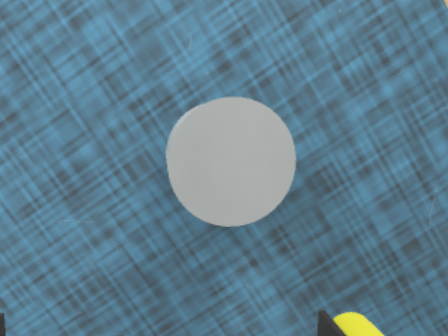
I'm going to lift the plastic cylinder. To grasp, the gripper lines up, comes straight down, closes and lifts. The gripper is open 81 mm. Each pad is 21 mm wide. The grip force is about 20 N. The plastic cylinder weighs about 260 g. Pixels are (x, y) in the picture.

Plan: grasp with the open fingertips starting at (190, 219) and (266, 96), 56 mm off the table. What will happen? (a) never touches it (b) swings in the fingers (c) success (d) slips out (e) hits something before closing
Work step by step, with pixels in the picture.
Way in: clear.
The fingers overlap it by 25 mm from their tips.
Width at the pads: 67 mm
Once gripped, the pads press on it head-on.
Weight: about 260 g
Center of mass: (223, 158), 1 mm horizontally from the middle of where it's gripped
The pads can hold that.
Answer: c
